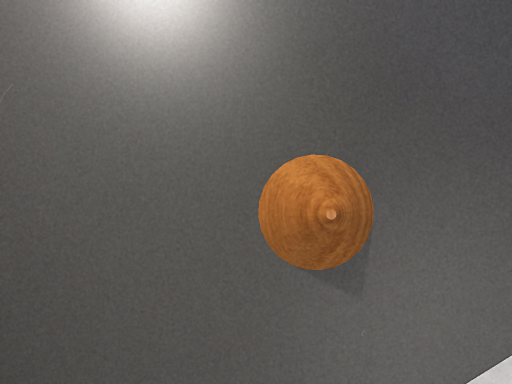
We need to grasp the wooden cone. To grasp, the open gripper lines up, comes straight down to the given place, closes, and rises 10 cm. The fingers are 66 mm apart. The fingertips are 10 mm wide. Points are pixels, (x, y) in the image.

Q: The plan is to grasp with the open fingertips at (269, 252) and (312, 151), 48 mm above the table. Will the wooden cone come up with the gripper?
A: No.
